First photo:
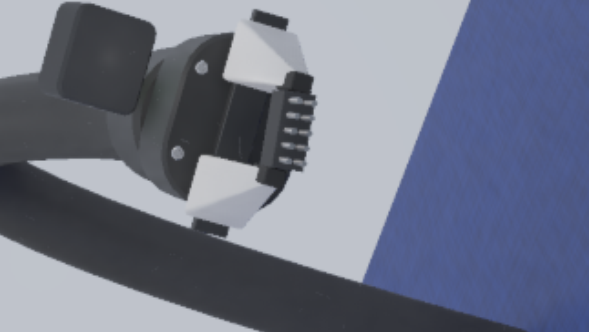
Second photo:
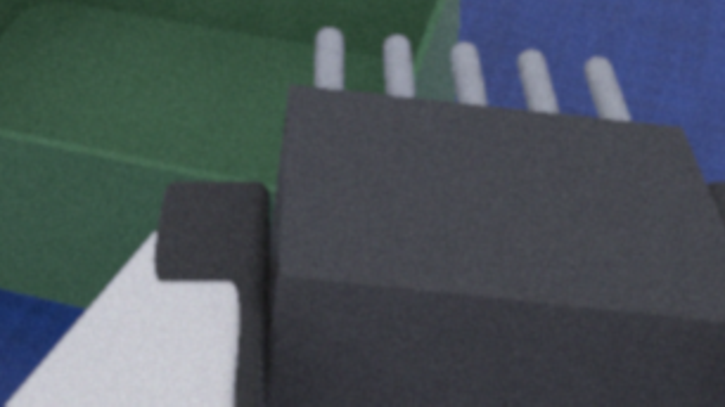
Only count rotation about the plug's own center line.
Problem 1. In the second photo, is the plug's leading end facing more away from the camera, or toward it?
away
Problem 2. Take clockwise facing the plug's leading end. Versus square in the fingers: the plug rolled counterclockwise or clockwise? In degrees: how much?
counterclockwise, 6.6°
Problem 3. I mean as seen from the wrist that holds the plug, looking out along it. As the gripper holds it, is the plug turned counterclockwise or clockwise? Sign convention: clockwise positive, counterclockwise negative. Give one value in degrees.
6.6
